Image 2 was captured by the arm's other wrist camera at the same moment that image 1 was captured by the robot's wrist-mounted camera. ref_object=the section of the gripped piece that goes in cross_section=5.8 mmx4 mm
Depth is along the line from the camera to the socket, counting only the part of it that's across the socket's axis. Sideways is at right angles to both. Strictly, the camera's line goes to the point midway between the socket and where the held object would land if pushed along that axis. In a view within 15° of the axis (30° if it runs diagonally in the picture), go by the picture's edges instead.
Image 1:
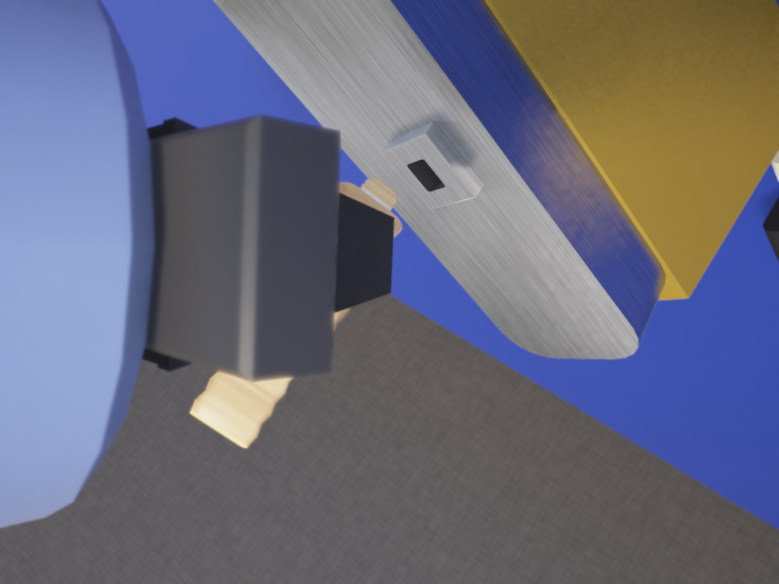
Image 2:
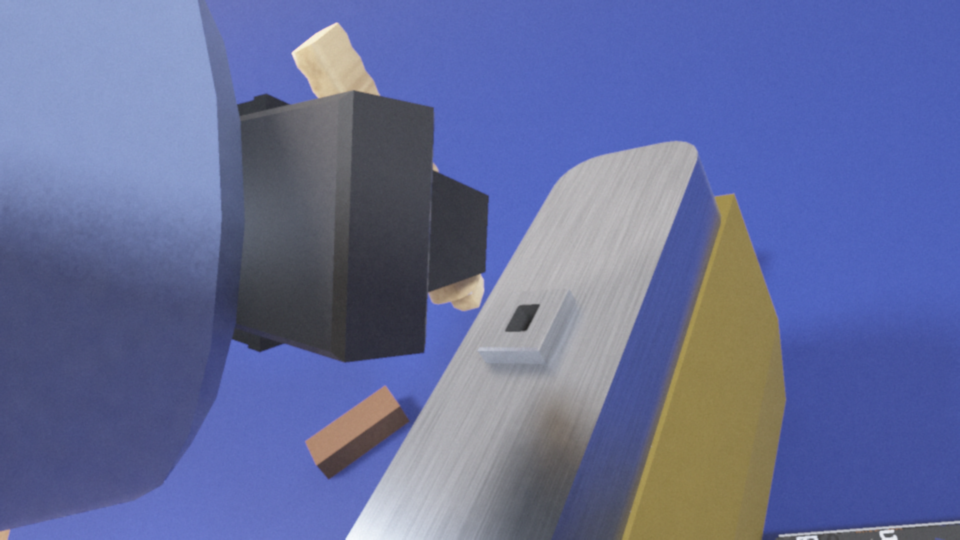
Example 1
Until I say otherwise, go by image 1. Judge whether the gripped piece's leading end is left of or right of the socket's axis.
left

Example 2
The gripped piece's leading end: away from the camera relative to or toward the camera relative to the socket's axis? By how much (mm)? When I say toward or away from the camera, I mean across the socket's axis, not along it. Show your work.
Image 1: tip at (382, 188), socket at (426, 175)
Image 2: tip at (473, 300), socket at (522, 317)
Let g be the gap along the axis, d the offset away from image 1's camera, and s the offset to the right in image 1
s ≈ -4.6 mm
In image 1 it looks 5.6 mm out along the axis: 0.81 g + 0.59 d + 0.02 s = 5.6
In image 2 it looks -5.2 mm across the axis (right is positive): 0.92 d + 0.39 s = -5.2
Solving: g = 9.7 mm, d = -3.7 mm
So: 3.7 mm toward

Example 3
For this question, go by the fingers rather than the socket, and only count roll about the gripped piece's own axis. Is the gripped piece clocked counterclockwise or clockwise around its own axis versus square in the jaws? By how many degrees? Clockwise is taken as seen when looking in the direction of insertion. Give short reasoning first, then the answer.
Across its tip, its midline runs from (371, 180) to (392, 196)
Square in the fingers, that would run from (375, 178) to (389, 197)
So it's rolled about 28° counterclockwise
So: 28° counterclockwise

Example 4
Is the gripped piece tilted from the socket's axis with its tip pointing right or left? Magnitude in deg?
2° left

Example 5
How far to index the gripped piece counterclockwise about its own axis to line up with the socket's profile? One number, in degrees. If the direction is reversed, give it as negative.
-17

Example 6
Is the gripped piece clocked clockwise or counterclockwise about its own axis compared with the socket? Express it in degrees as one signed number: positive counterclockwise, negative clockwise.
17

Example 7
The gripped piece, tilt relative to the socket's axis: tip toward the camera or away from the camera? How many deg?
1° toward
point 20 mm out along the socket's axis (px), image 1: (365, 259)
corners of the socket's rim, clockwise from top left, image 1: (406, 165), (423, 158), (446, 186), (428, 192)
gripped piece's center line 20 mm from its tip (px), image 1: (317, 284)
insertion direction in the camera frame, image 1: [0.51, -0.74, 0.44]
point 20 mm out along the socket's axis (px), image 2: (466, 227)
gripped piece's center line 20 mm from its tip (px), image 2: (411, 197)
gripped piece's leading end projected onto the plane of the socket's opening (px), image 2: (501, 342)
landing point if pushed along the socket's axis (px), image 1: (412, 148)
